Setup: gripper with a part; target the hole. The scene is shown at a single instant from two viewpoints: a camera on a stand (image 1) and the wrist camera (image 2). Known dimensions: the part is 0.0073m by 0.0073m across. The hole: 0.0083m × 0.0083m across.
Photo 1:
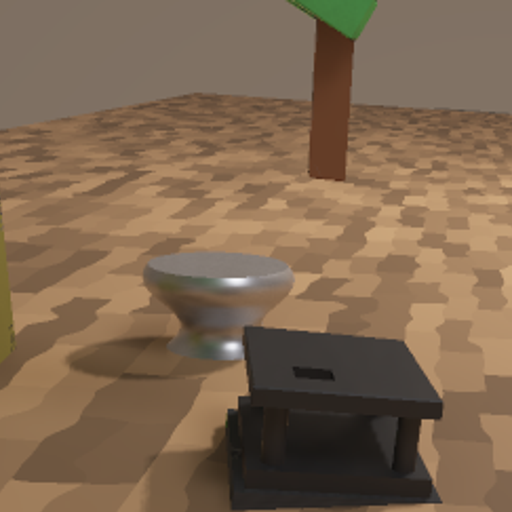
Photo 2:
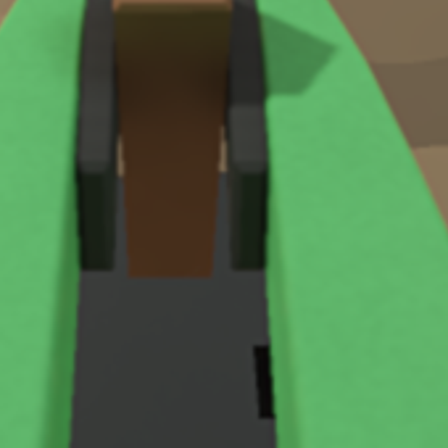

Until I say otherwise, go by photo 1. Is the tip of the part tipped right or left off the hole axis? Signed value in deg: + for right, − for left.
2

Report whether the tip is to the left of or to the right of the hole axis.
left

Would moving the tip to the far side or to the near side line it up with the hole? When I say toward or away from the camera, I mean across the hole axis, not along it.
near side

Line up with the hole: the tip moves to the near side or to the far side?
near side

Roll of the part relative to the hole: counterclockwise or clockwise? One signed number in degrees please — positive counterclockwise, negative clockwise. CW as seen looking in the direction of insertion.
-3

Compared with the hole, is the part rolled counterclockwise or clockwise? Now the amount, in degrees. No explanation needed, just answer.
clockwise, 3 degrees
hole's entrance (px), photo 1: (313, 373)
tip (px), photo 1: (326, 177)
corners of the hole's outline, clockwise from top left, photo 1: (292, 366), (331, 369), (335, 380), (295, 377)
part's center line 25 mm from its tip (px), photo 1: (333, 48)
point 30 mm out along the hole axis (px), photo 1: (327, 229)
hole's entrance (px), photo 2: (293, 379)
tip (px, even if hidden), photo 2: (170, 240)
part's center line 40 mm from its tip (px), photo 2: (171, 16)
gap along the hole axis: 38.4 mm
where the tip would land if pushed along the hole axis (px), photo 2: (171, 383)
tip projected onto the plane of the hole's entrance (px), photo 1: (309, 356)

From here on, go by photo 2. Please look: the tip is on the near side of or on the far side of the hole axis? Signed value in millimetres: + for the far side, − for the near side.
-1.8

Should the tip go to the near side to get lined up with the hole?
no
